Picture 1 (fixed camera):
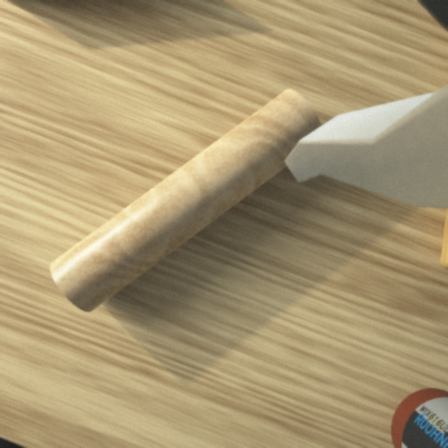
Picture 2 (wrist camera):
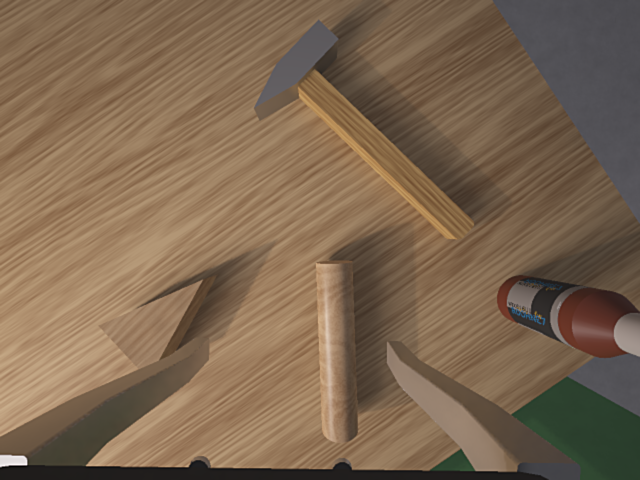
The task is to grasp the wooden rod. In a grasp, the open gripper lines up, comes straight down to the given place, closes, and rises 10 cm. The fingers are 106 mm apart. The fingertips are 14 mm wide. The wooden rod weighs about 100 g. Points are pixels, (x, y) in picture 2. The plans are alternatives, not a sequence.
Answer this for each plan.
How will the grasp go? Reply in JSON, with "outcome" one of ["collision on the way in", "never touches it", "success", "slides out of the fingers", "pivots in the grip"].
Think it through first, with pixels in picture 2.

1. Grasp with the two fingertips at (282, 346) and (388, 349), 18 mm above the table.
Way in: clear.
The fingers overlap it by 18 mm from their tips.
Width at the pads: 36 mm
Once gripped, the pads press on it about 5° from head-on.
Weight: about 100 g
Center of mass: (337, 345), 3 mm horizontally from the middle of where it's gripped
The pads can hold that.
Answer: {"outcome": "success"}

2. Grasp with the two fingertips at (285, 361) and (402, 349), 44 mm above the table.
Way in: clear.
Between the pads: nothing. They close 7 mm short of it.
Answer: {"outcome": "never touches it"}

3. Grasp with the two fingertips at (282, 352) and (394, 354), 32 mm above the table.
Way in: clear.
The fingers overlap it by 4 mm from their tips.
They meet a corner or a slope.
That's too steep for friction to hold.
Answer: {"outcome": "slides out of the fingers"}

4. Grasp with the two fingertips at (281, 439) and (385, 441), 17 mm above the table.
Way in: clear.
Between the pads: nothing. They close 6 mm to the side of it.
Answer: {"outcome": "never touches it"}

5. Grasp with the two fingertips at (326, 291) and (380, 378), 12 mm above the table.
Way in: a finger hits the wooden rod at (332, 292).
Answer: {"outcome": "collision on the way in"}

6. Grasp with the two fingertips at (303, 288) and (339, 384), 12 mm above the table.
Way in: a finger hits the wooden rod at (340, 409).
Answer: {"outcome": "collision on the way in"}
